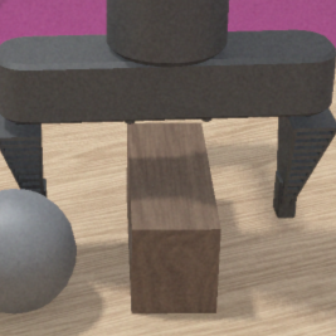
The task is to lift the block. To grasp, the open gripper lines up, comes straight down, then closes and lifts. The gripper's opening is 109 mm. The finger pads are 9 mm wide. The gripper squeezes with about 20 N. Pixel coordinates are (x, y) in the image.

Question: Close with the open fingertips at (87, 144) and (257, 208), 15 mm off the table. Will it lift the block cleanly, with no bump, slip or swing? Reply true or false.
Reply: false
